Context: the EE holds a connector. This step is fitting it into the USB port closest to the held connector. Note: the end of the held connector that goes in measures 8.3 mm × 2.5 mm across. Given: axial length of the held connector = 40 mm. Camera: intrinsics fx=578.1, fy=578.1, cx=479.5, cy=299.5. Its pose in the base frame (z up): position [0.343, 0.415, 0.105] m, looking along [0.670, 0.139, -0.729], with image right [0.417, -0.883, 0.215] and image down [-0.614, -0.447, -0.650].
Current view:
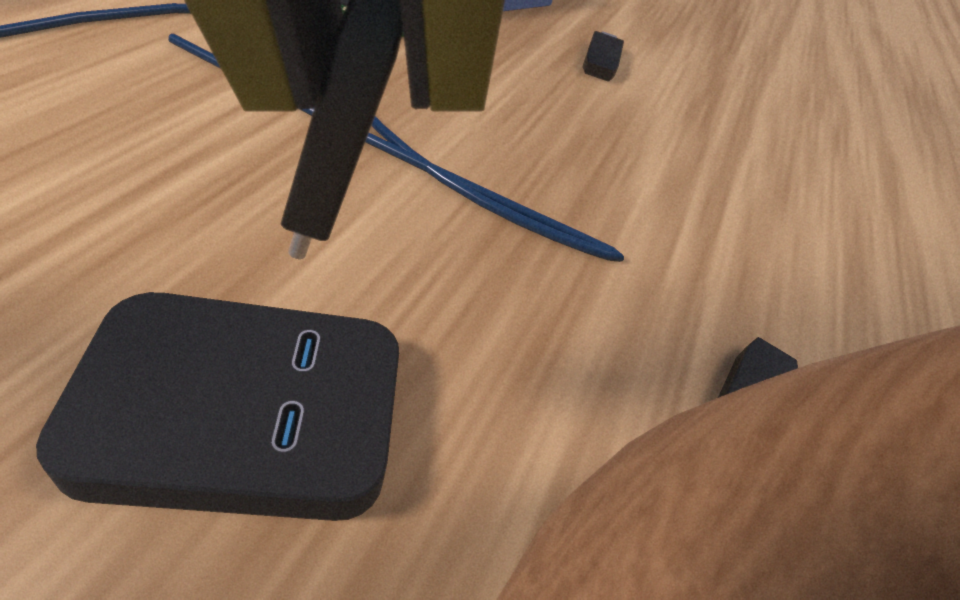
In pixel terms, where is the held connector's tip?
(300, 241)

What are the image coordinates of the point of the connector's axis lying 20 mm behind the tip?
(338, 127)

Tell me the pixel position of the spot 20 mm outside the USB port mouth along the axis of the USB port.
(305, 281)

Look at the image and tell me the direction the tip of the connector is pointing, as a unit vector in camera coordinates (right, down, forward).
[-0.43, 0.65, 0.63]

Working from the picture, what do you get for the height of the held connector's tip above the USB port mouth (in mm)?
34.2 mm

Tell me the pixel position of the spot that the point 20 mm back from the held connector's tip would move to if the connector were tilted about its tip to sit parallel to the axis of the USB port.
(298, 122)

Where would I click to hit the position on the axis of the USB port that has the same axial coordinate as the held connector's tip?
(305, 218)

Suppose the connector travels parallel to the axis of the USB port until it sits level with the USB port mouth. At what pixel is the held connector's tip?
(302, 371)

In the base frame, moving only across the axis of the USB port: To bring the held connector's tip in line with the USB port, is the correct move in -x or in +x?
+x

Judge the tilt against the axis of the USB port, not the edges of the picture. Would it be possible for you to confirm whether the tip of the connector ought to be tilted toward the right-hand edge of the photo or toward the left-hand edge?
It ought to be tilted toward the right-hand edge.

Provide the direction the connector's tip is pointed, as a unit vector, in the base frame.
[-0.15, 0.18, -0.97]

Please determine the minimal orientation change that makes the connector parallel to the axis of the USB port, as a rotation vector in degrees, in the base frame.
[-10, -9, 0]

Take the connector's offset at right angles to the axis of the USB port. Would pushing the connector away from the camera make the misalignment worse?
No

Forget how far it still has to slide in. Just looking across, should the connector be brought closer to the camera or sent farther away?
farther away

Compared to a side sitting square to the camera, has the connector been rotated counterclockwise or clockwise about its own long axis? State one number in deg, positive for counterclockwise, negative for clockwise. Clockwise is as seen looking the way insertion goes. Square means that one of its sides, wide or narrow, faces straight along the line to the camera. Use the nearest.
1

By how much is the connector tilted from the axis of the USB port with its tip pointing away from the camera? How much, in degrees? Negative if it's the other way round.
-1
